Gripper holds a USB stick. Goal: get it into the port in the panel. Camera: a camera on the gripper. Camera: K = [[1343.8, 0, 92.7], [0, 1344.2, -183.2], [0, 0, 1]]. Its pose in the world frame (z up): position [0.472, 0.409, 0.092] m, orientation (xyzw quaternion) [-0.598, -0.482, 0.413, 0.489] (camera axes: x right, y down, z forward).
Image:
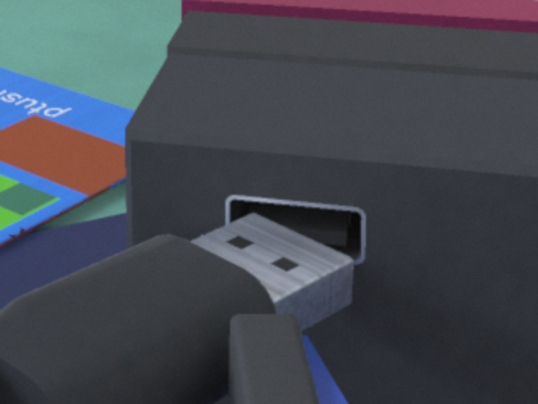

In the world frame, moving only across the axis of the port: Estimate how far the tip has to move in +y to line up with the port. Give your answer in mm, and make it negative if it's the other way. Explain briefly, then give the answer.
Move right ≈ -1.2 mm, along [0.43, 0.88, -0.21]
Move away from the camera ≈ -0.7 mm, along [-0.09, -0.18, -0.98]
y: -1.2 × 0.88 + -0.7 × -0.18 = -0.9 mm
So: -0.9

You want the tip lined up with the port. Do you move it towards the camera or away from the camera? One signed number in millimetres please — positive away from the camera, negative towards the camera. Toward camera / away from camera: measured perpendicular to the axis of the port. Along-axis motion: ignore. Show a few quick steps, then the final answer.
Tip at (301,256), port at (294,229)
Gap along the axis ≈ 3.3 mm
Pushed straight in, it lands at (305,239)
Its miss has a component of 6.4 px away from the camera
Scale that way ≈ 9.57 px/mm
Offset = 6.4 / 9.57 = 0.7 mm
So: -0.7

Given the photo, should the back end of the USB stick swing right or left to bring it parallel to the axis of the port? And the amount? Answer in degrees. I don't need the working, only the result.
right, 32 deg

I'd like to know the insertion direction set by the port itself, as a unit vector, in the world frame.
[-0.90, 0.44, 0.00]

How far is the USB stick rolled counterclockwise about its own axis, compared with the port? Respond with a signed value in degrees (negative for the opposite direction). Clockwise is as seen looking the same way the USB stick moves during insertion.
-1

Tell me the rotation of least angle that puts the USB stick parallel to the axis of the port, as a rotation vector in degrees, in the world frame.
[1, 2, 33]

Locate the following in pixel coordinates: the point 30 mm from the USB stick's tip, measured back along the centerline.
(56,379)

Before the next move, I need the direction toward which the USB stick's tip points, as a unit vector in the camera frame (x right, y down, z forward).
[0.74, -0.10, 0.66]
